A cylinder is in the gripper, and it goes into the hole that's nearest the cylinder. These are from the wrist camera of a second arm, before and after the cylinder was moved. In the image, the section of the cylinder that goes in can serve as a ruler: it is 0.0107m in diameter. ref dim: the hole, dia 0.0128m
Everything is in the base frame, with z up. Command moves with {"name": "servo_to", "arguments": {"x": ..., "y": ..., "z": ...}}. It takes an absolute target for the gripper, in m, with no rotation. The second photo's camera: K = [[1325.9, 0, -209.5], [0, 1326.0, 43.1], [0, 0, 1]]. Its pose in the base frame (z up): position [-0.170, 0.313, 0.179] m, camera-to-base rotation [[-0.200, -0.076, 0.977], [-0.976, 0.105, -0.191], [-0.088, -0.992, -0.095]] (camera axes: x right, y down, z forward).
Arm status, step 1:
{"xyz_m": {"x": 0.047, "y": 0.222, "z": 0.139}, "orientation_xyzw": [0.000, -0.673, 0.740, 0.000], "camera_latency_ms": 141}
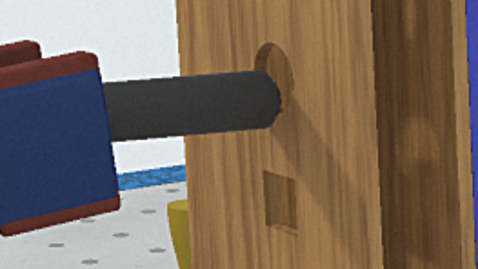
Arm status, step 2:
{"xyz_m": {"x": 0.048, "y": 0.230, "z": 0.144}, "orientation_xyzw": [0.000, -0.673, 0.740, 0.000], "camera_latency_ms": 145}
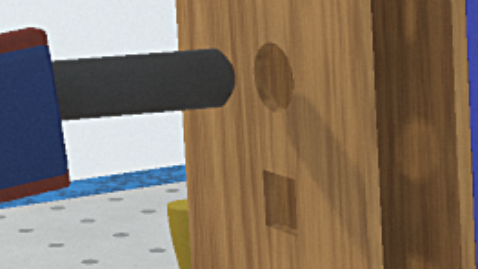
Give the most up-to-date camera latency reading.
145 ms
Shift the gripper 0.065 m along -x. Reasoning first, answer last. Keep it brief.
Now at {"x": 0.048, "y": 0.230, "z": 0.144}
Move by {"x": -0.065, "y": 0.000, "z": 0.000}
x: 0.048 - 0.065 = -0.017
y: 0.230 + 0.000 = 0.230
z: 0.144 + 0.000 = 0.144
So: {"name": "servo_to", "arguments": {"x": -0.017, "y": 0.230, "z": 0.144}}
